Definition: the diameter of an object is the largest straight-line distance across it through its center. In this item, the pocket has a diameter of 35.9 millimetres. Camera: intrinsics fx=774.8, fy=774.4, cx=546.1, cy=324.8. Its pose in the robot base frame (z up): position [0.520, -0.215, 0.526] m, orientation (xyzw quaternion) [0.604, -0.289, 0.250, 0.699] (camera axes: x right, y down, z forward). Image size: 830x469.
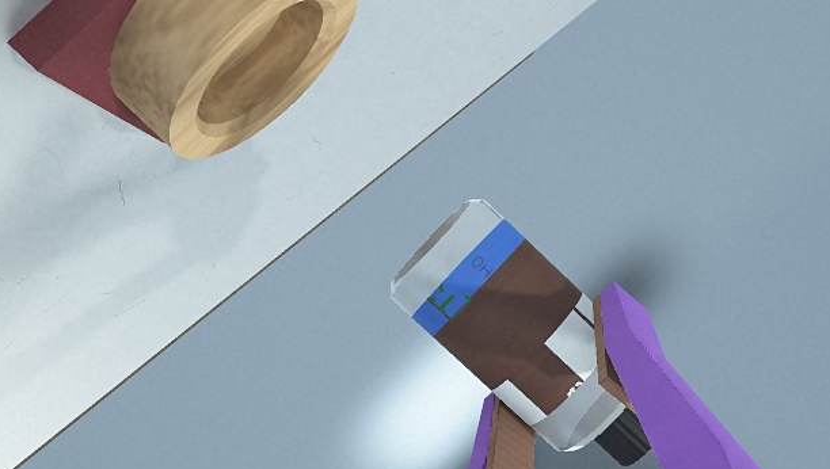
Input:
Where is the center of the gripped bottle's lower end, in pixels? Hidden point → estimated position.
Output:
(431, 242)

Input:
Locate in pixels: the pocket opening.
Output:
(269, 70)

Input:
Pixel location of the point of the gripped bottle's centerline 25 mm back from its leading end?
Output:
(512, 318)

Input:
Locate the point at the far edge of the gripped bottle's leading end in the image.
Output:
(434, 245)

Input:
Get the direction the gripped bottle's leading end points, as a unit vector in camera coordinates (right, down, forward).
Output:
[-0.72, -0.68, -0.11]

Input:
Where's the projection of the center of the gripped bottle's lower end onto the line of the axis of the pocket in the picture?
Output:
(437, 236)

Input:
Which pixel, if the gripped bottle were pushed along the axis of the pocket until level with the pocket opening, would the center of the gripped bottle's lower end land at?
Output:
(263, 77)

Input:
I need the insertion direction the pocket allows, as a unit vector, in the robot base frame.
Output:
[0.00, 0.00, -1.00]

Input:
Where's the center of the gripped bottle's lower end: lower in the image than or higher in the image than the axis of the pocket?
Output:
Lower

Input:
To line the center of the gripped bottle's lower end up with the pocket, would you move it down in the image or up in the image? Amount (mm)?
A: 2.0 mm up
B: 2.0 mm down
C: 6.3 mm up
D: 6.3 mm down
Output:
A

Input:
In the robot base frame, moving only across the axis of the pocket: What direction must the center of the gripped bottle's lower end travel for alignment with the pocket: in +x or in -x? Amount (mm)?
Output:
2.1 mm +x

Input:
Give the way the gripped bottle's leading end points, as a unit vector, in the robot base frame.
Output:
[-0.03, 0.01, -1.00]

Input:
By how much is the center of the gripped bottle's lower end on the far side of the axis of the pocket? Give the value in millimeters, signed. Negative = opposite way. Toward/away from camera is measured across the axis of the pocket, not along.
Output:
0.9
